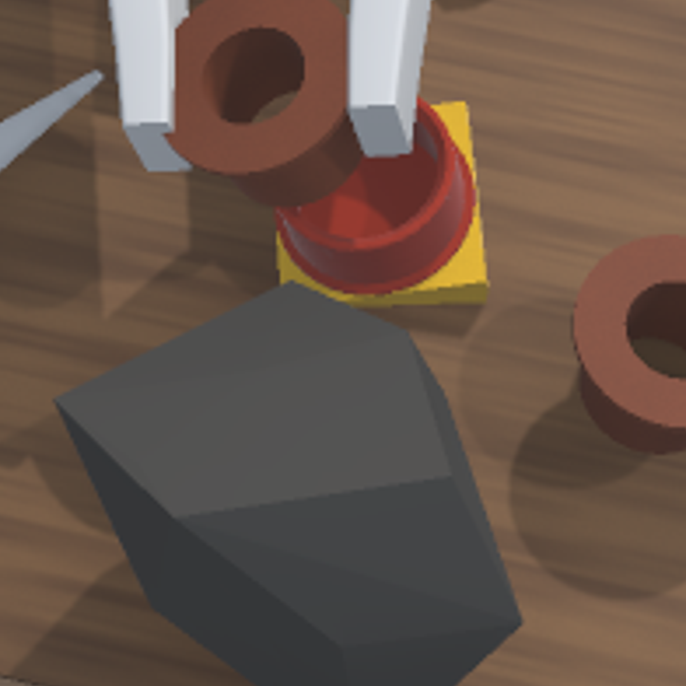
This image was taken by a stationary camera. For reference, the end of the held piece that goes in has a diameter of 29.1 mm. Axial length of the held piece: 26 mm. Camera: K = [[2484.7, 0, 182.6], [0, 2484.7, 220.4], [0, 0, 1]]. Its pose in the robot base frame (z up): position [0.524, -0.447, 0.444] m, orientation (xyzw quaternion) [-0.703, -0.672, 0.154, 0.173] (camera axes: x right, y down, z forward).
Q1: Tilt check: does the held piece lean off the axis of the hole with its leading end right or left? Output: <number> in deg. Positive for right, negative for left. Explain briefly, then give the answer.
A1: Leading end at (295, 138)
20 mm back along its center line: (262, 90)
If it were straight, that would be at (275, 88)
The difference has a component of 12.6 px left
At about 5.47 px/mm, that's 12.6 / 5.47 = 2.3 mm
Its tail end leans asin(2.3 / 20) = 7° that way, so its leading end points right
Final answer: 7
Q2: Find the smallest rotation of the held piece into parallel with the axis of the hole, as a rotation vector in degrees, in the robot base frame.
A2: [-7, 0, 0]
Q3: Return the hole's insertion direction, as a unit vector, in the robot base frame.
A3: [0.00, 0.24, -0.97]
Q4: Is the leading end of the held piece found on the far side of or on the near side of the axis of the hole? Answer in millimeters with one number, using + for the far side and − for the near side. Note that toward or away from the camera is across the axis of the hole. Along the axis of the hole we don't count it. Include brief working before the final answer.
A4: Leading end at (295, 138), hole at (361, 165)
Gap along the axis ≈ 11.1 mm
Pushed straight in, it lands at (305, 164)
Its miss has a component of 20.0 px to the far side
Scale that way ≈ 4.53 px/mm
Offset = 20.0 / 4.53 = 4.4 mm
Final answer: 4.4
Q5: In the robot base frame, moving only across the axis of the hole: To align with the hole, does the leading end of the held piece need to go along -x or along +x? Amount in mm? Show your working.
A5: Move right ≈ 10.1 mm, along [-0.24, 0.94, 0.23]
Move to the far side ≈ -4.4 mm, along [-0.97, -0.23, -0.06]
x: 10.1 × -0.24 + -4.4 × -0.97 = 1.8 mm
Final answer: +x, 1.8 mm
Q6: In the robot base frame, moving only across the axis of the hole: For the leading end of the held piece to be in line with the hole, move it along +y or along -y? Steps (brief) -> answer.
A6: Move right ≈ 10.1 mm, along [-0.24, 0.94, 0.23]
Move to the far side ≈ -4.4 mm, along [-0.97, -0.23, -0.06]
y: 10.1 × 0.94 + -4.4 × -0.23 = 10.5 mm
Final answer: +y
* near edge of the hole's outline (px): (385, 228)
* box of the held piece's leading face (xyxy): [222, 70, 368, 207]
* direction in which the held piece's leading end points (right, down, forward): [0.33, 0.41, 0.85]
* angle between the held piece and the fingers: 88°
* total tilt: 7°
